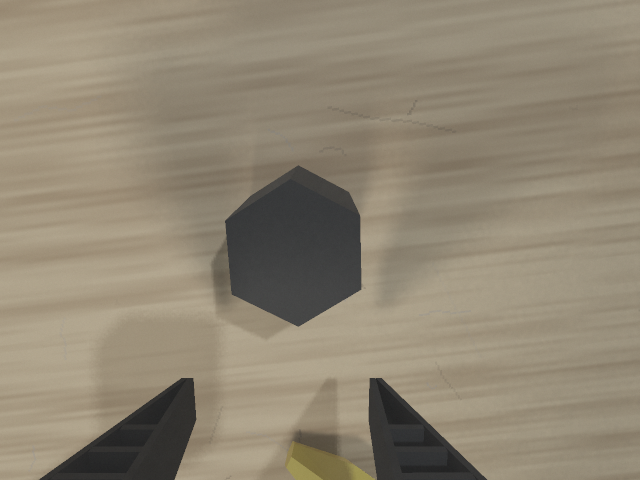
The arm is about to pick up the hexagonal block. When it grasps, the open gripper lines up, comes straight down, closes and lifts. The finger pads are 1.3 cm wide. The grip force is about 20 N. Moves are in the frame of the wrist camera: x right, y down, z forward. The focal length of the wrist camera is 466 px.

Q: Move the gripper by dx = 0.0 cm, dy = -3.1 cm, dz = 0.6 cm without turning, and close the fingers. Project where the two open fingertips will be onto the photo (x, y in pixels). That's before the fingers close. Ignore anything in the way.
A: [199, 280] and [365, 280]

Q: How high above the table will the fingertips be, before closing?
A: 2.2 cm

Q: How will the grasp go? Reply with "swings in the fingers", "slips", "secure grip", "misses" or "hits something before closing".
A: secure grip
